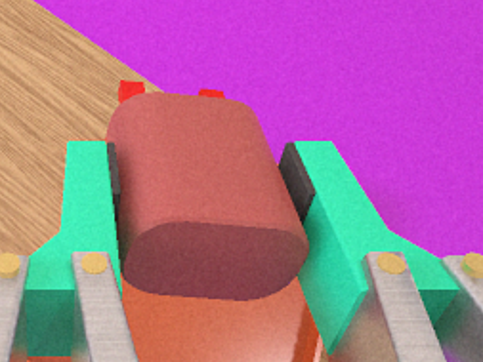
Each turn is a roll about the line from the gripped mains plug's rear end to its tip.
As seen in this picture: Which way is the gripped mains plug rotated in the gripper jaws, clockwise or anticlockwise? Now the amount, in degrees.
Clockwise, 7°
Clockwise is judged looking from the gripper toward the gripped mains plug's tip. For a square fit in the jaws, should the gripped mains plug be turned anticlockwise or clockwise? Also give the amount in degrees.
Anticlockwise, 7°
